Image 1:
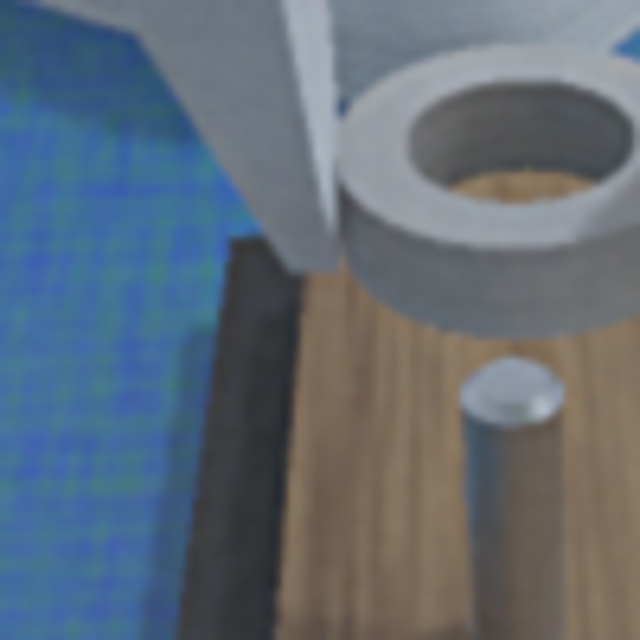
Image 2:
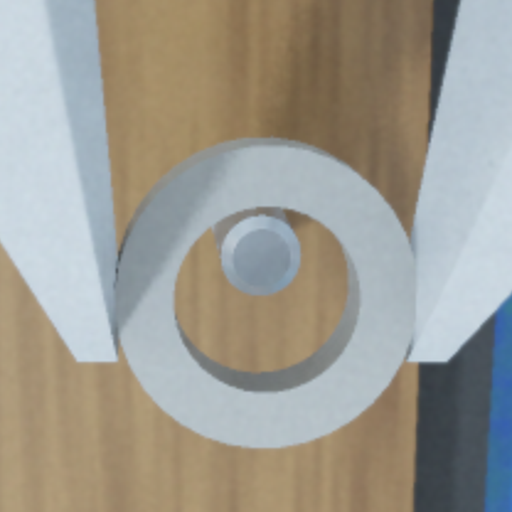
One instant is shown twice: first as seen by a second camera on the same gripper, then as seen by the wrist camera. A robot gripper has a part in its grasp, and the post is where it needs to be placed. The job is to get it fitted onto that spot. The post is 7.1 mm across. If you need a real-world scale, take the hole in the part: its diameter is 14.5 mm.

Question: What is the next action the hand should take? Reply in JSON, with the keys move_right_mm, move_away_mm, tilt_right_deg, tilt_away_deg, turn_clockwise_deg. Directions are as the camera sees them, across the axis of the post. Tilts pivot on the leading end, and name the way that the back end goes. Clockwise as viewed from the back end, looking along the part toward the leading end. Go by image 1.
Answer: {"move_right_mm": -1.1, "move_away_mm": 0.2, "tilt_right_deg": 0, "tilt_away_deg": 2, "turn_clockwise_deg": 0}
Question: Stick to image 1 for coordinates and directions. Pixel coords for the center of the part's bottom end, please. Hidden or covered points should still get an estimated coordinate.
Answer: (523, 232)
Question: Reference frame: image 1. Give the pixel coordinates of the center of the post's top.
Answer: (511, 381)
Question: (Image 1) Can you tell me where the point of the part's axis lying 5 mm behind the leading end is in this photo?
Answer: (521, 166)
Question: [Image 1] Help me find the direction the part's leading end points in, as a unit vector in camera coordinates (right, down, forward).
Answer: [0.05, 0.74, 0.67]
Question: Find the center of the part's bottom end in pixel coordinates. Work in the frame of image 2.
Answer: (259, 285)
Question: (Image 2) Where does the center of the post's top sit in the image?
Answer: (261, 258)
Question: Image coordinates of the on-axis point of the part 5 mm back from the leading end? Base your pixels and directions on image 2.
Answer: (264, 296)
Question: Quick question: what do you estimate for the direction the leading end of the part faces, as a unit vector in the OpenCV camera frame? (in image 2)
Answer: [-0.05, -0.33, 0.94]
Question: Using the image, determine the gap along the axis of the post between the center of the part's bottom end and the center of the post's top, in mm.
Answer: 12 mm
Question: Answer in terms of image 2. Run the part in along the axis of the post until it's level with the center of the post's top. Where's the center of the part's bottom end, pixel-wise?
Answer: (249, 255)
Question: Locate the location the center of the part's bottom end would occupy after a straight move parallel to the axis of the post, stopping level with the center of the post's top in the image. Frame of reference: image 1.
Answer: (527, 382)
